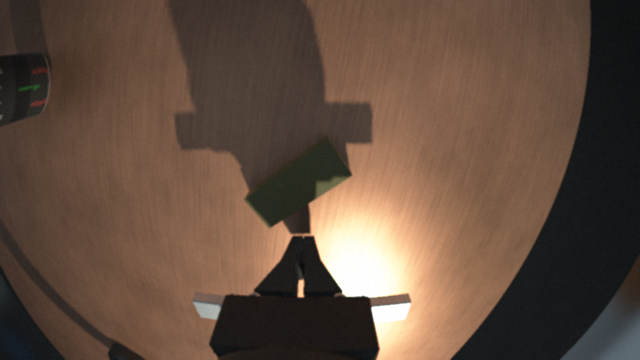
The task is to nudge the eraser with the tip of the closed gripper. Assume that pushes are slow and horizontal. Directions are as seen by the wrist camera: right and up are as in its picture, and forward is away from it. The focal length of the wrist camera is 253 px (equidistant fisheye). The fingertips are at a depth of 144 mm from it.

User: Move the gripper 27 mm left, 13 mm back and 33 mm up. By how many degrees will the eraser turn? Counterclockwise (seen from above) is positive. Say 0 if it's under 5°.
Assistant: -48
